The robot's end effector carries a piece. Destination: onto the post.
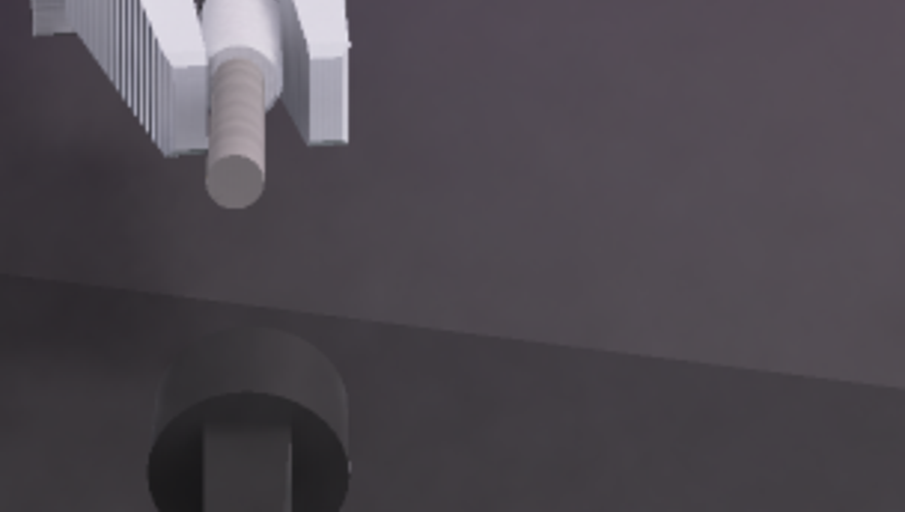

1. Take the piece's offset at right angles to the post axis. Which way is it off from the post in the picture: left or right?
Right
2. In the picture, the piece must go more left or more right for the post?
More left
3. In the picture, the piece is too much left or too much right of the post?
Too much right
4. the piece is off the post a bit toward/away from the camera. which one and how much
away, 7.2 mm
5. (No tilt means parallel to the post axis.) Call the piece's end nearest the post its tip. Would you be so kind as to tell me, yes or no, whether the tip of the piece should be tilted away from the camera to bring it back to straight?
Yes
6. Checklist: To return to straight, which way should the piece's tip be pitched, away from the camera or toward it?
The tip should be pitched 7° away from the camera.
